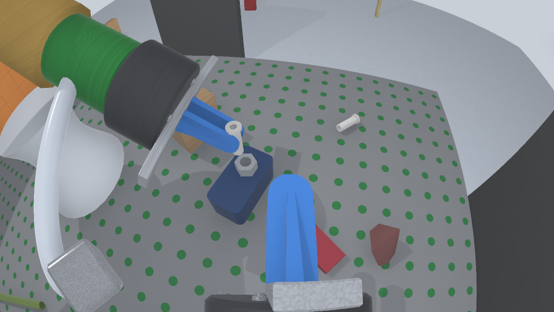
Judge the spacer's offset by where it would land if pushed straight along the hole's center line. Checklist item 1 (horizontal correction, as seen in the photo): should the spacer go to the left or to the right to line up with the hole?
Right

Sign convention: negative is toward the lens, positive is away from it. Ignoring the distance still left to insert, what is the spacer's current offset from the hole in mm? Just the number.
4

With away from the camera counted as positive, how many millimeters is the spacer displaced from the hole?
4 mm

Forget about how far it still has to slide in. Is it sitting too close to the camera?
No
